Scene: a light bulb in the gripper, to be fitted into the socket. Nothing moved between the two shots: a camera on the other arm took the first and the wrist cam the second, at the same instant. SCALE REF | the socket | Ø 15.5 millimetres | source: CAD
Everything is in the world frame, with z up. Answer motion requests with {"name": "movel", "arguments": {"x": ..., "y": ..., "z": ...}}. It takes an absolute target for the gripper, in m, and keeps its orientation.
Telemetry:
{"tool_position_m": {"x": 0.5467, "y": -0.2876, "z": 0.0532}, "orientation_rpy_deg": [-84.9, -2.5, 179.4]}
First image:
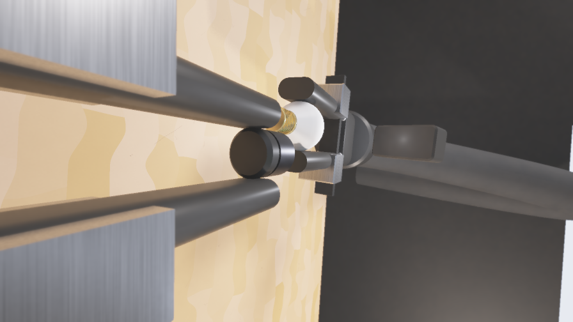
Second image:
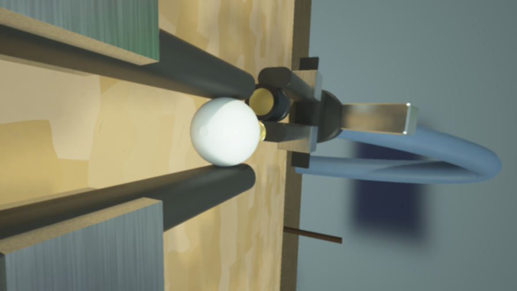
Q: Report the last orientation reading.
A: [-84.9, -2.5, 179.4]
